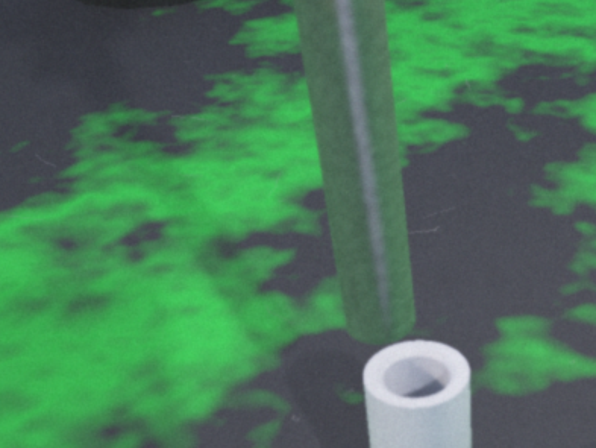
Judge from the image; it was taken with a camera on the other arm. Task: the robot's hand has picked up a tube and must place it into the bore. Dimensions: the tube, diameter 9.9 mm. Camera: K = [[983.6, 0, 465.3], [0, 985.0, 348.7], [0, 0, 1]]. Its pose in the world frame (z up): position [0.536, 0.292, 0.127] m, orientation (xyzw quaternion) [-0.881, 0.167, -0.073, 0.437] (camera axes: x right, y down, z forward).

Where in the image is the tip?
(380, 320)
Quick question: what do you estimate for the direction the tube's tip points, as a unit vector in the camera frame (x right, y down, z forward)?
[0.04, 0.73, 0.68]
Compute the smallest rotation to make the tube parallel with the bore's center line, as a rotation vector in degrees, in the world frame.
[-5, 3, 0]
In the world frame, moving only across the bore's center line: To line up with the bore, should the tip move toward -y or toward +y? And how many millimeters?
-y, 0.7 mm
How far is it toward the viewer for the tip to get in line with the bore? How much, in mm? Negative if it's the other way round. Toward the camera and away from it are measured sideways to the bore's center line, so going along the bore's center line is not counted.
-0.5
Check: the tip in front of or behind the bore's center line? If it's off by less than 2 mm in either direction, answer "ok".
ok
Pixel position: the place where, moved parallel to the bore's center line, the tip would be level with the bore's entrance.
(385, 377)
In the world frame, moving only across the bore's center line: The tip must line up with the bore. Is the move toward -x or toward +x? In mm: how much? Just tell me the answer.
+x, 4.6 mm
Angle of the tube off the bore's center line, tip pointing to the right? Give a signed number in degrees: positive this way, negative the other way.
2
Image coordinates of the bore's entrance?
(416, 372)
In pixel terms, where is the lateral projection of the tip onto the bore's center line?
(413, 316)
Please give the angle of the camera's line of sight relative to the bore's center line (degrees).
51°
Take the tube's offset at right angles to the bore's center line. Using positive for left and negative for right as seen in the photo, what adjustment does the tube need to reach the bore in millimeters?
-4.7 mm
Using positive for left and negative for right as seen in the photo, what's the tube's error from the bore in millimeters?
+4.7 mm
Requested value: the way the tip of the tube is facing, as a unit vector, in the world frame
[0.05, 0.08, -1.00]
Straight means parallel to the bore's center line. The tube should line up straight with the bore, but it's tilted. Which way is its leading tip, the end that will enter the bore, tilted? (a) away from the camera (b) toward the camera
a
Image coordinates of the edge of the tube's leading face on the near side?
(381, 344)
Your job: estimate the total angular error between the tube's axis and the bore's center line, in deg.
5°
